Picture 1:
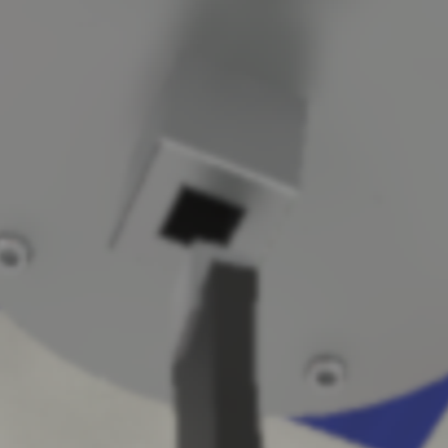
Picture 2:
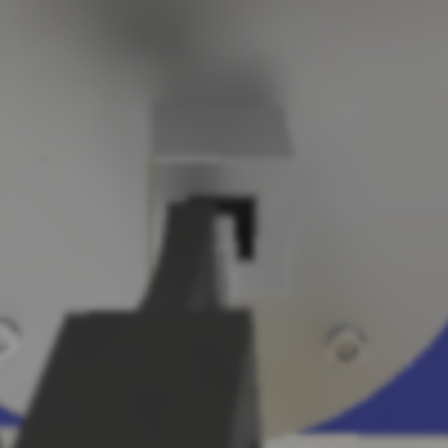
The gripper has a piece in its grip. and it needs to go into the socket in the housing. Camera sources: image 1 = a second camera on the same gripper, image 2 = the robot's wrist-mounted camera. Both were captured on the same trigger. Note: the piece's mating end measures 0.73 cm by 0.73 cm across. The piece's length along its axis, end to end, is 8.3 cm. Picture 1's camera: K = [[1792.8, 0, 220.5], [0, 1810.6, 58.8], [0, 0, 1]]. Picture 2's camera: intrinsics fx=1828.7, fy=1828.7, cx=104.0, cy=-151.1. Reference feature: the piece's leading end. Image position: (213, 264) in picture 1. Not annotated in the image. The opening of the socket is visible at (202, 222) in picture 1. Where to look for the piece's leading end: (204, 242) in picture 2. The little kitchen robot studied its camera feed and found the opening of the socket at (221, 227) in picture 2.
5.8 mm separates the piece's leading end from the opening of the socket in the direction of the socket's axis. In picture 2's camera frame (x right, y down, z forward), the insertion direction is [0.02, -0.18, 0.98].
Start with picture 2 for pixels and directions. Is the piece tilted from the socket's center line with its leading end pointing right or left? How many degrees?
7 degrees right
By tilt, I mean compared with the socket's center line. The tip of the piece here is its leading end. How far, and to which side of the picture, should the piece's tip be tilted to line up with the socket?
7° to the left
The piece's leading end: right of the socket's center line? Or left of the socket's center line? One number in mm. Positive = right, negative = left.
-2.2
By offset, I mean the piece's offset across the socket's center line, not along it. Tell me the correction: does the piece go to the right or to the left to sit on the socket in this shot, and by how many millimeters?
To the right, 2.2 millimeters
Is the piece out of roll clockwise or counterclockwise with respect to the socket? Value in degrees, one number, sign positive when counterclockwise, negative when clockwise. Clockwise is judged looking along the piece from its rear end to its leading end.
6
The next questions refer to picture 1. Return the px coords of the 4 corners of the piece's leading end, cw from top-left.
(197, 241), (242, 251), (229, 286), (184, 276)
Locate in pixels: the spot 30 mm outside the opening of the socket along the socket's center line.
(171, 399)
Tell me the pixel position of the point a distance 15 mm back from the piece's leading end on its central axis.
(214, 358)
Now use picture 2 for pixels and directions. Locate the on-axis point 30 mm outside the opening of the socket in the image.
(233, 340)
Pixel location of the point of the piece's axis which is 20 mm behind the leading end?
(186, 313)
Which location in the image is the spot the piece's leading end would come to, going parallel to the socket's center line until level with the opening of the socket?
(202, 223)
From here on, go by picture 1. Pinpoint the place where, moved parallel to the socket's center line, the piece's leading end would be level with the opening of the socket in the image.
(218, 232)
